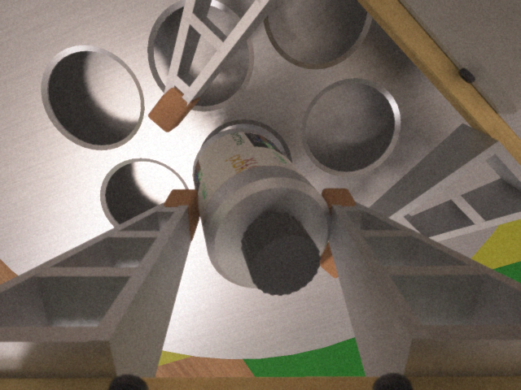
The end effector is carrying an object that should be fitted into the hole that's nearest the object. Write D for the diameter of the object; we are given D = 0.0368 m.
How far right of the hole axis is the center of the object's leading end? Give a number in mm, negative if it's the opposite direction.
-2.9
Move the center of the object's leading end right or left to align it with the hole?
right
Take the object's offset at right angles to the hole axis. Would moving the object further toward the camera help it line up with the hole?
No
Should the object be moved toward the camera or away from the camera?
away from the camera
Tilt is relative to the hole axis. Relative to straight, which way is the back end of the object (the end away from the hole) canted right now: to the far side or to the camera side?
Far side
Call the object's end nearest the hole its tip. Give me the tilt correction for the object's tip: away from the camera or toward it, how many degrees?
Away from the camera, 2.4°
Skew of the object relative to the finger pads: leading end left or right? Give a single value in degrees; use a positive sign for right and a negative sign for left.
-14.0
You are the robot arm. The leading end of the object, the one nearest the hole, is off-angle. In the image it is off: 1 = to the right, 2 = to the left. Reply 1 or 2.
2
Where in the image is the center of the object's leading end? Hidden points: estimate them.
[237, 170]
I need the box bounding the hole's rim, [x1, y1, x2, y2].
[201, 124, 287, 207]
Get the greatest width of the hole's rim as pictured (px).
86
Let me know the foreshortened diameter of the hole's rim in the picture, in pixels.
82
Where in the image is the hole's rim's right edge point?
[286, 174]
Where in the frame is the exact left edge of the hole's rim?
[201, 160]
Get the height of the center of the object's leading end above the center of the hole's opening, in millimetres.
10.3
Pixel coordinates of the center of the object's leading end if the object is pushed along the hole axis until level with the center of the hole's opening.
[238, 163]
